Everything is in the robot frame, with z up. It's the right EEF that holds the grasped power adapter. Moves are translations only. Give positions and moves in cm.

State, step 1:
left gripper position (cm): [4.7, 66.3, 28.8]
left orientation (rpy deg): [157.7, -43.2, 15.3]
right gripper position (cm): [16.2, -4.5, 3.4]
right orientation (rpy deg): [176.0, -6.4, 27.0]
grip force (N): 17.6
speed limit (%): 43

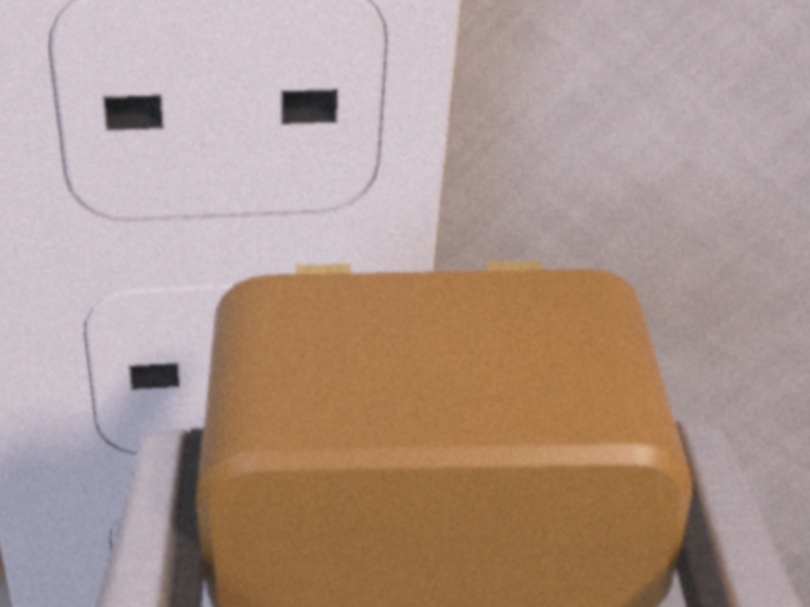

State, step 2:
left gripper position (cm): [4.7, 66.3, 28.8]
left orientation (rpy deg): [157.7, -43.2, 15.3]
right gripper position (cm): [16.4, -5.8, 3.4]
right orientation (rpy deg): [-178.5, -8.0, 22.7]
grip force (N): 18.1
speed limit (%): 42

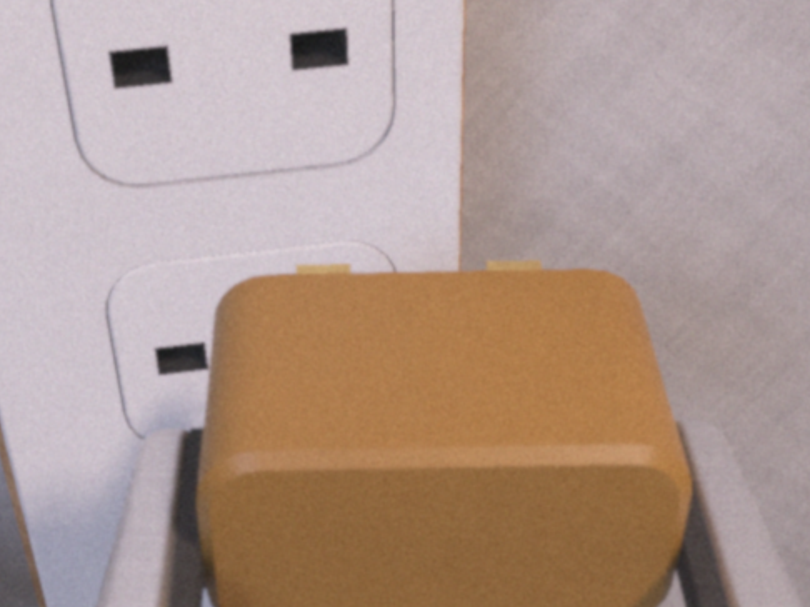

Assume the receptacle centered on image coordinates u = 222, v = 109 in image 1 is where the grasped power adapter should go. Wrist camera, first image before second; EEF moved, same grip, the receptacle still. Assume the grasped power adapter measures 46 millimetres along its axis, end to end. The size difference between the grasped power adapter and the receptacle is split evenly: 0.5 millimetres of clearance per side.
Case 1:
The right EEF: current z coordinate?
3.4
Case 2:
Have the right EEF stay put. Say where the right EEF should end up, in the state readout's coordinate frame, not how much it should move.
[16.4, -5.8, 3.4]
